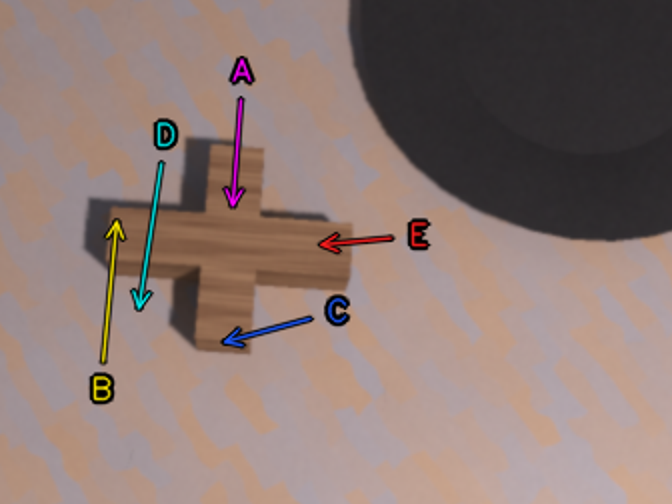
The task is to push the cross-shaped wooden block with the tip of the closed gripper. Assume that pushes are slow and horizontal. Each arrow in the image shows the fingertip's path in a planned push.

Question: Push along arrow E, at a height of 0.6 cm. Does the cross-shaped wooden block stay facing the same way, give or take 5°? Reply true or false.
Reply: true
